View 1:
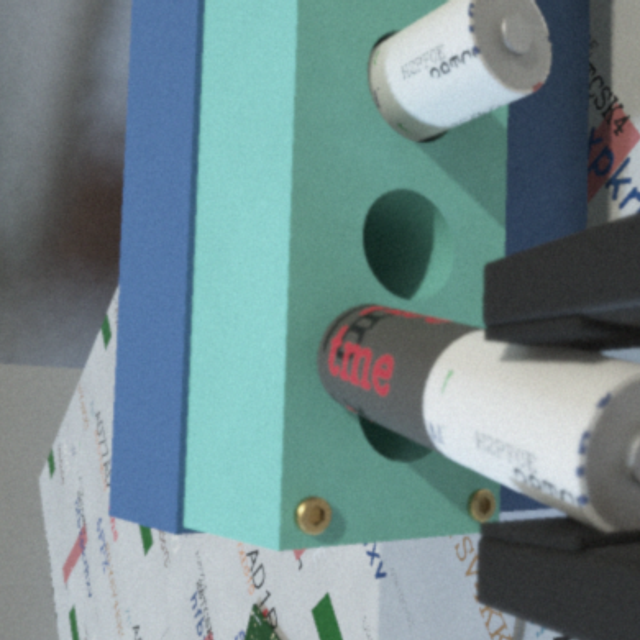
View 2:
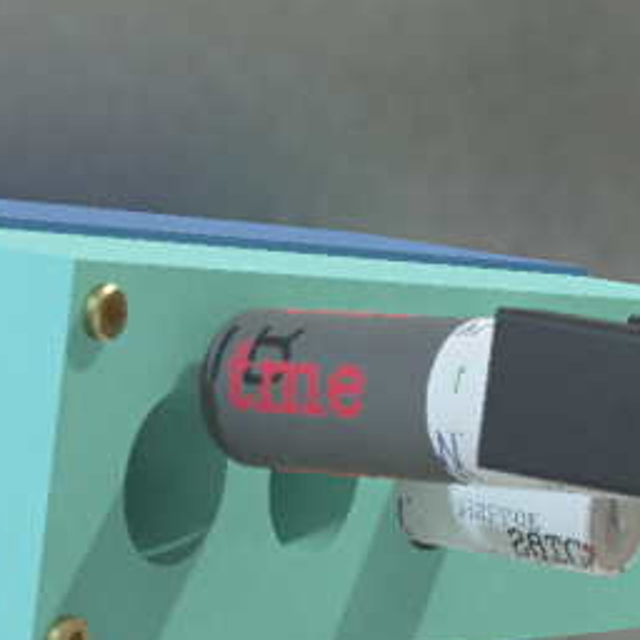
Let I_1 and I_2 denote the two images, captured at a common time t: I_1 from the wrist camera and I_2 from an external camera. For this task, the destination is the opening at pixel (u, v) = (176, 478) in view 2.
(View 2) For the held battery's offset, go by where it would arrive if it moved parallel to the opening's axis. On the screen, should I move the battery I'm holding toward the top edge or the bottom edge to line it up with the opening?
bottom
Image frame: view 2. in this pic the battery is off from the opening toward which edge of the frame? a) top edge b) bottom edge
a
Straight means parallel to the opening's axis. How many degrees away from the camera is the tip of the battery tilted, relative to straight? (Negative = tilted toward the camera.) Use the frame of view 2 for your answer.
13.2°
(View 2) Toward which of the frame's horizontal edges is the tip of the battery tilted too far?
Toward the bottom edge
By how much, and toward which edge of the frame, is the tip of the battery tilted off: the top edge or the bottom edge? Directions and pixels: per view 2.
4.2° toward the bottom edge
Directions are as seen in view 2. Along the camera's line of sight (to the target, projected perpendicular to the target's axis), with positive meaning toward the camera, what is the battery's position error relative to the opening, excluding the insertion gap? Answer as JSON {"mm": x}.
{"mm": -6.6}
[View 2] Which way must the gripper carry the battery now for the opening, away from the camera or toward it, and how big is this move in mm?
Toward the camera, 6.6 mm.
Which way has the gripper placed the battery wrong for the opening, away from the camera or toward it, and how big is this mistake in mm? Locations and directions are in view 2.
Away from the camera, 6.6 mm.
